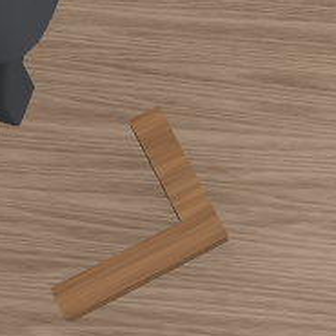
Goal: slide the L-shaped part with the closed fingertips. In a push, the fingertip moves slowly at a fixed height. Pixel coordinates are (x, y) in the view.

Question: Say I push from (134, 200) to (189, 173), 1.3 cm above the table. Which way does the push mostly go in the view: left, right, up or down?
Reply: right

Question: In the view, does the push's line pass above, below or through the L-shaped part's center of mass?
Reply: Above it

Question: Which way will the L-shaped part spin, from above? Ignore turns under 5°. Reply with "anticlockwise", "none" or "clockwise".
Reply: clockwise
